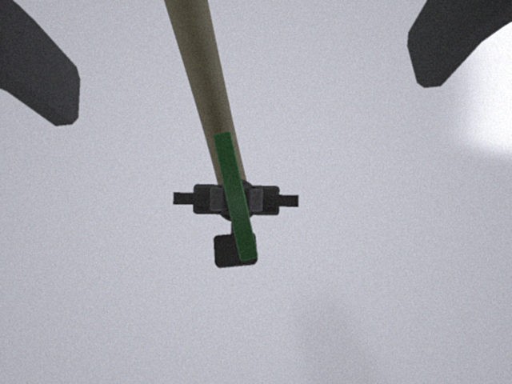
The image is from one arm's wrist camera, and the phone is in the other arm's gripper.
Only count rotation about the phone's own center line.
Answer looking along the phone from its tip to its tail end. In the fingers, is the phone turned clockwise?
No

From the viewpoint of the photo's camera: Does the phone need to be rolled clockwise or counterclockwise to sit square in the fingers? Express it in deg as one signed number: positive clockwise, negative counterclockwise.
14

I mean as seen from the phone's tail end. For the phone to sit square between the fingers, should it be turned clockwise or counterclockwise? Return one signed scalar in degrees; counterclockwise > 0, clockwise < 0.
14

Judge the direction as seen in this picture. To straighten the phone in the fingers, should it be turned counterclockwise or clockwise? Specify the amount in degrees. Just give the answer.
14° clockwise
